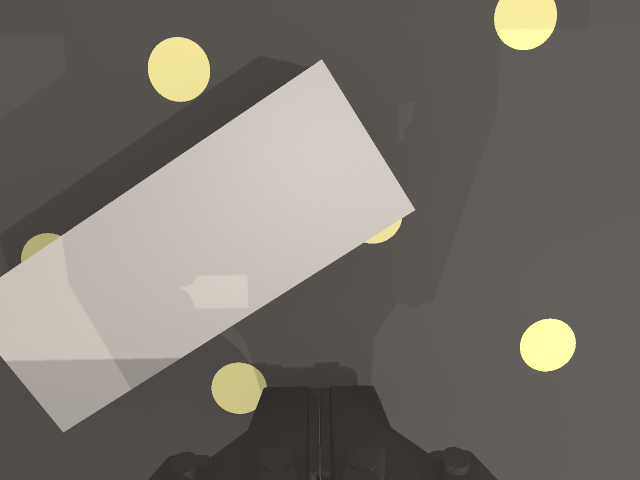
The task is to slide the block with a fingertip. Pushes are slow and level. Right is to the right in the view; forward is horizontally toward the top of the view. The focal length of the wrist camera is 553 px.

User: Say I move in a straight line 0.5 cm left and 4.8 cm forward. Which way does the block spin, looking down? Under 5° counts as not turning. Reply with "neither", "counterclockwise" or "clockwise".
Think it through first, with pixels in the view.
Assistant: The push goes from [319, 416] to [292, 184].
In the view, it goes mostly up.
The center of mass is at [194, 247]. Projected to the push's height, it's at [197, 244].
The push's line passes right of the center of mass.
Pushing up, right of the center of mass, turns it counterclockwise.
Answer: counterclockwise
